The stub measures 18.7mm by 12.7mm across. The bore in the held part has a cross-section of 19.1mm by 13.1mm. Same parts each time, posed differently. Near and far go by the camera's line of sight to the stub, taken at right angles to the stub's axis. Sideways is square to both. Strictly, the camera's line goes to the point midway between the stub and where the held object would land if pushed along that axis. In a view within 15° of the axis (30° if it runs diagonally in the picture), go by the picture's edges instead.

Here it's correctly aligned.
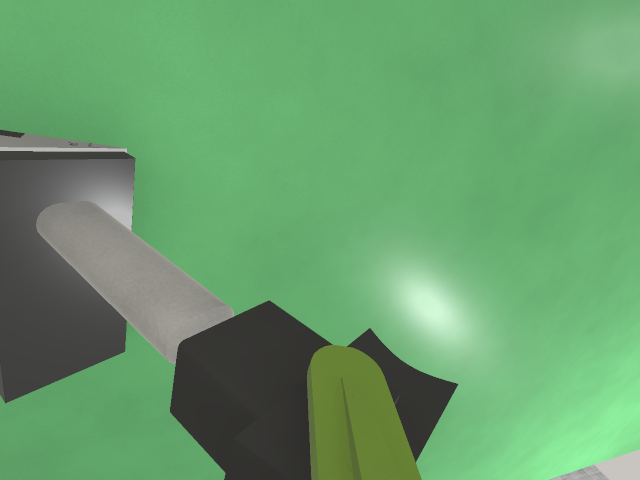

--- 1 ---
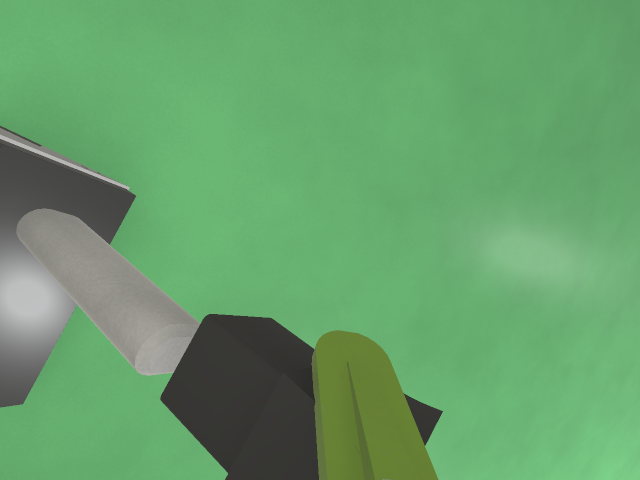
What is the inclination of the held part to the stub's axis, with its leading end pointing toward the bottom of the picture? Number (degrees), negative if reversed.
1
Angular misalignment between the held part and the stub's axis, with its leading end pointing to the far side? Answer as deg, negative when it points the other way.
-2
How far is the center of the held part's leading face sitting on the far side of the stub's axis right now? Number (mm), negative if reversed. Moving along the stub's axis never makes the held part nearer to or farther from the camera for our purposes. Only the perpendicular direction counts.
1
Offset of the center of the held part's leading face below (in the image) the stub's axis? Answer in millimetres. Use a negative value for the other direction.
-6
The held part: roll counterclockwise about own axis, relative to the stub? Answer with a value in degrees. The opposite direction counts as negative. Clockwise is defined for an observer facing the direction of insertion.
0
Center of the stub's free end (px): [179, 354]

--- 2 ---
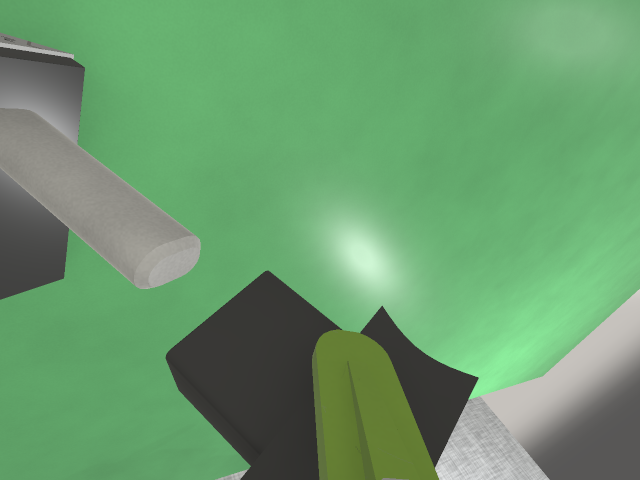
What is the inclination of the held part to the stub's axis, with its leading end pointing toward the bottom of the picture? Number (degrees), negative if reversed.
-2
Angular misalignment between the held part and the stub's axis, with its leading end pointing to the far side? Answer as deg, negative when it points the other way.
2
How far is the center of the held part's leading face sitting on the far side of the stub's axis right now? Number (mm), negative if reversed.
-3
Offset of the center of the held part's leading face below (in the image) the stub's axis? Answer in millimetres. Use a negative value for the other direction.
4
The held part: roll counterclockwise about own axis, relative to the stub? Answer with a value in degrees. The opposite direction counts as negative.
24
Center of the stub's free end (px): [175, 266]
